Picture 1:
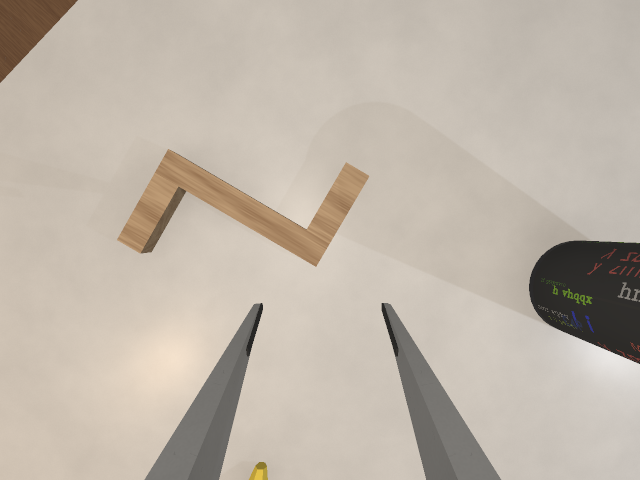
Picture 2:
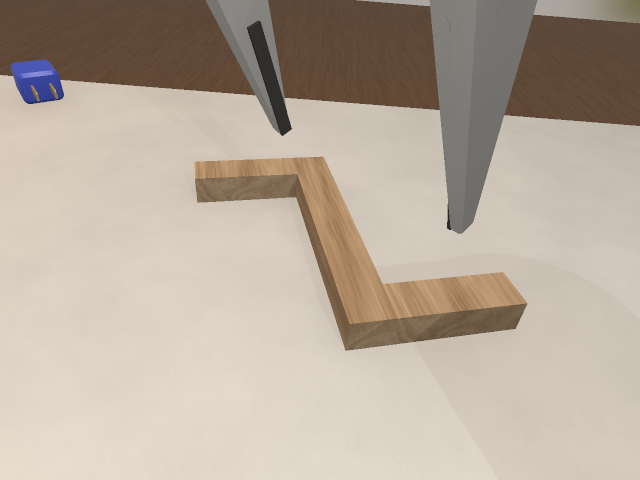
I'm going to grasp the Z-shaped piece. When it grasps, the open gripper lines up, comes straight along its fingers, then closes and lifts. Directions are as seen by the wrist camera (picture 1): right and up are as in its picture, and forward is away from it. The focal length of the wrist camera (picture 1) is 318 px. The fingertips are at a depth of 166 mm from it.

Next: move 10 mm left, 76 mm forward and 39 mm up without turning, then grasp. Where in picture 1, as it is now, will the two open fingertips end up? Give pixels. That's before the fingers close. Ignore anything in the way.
(267, 234) and (349, 233)

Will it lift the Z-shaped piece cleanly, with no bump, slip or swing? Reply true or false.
false

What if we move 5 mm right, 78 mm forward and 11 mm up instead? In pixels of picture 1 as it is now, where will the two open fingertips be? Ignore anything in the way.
(287, 271) and (368, 270)

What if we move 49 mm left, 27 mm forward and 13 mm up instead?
(189, 275) and (291, 275)
